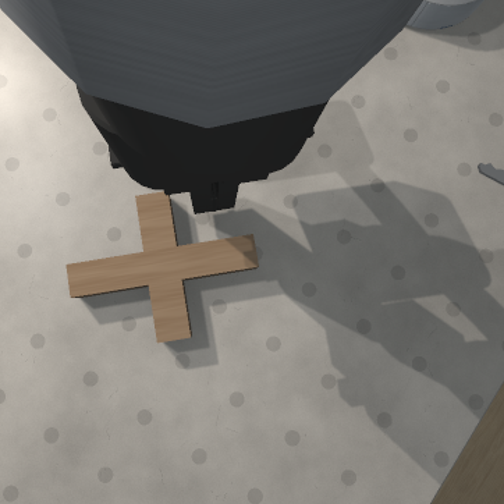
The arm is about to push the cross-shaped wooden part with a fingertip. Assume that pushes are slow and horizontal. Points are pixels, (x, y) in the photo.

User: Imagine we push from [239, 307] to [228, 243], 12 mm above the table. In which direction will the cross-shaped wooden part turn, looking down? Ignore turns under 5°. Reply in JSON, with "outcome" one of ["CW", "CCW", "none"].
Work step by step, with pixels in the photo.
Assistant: In the photo, it goes mostly up.
The center of mass is at [164, 266].
The push's line passes right of the center of mass.
Pushing up, right of the center of mass, turns it counterclockwise.
Answer: {"outcome": "CCW"}
